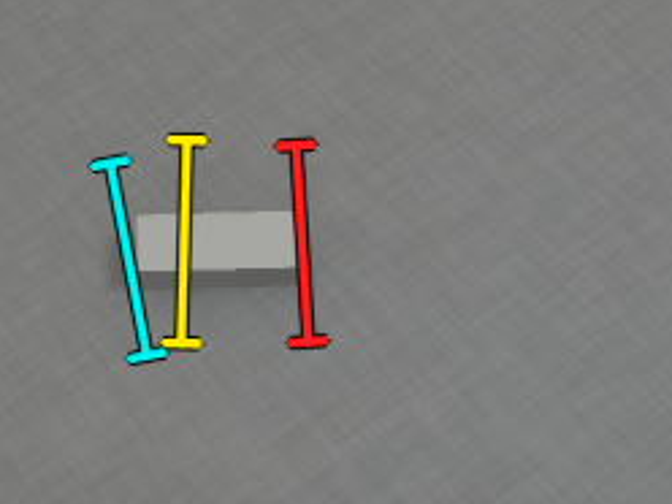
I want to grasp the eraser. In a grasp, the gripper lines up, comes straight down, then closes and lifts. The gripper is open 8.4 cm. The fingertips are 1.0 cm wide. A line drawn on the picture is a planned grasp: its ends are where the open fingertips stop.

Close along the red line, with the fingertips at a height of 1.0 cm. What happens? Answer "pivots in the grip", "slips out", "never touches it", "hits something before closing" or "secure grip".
secure grip
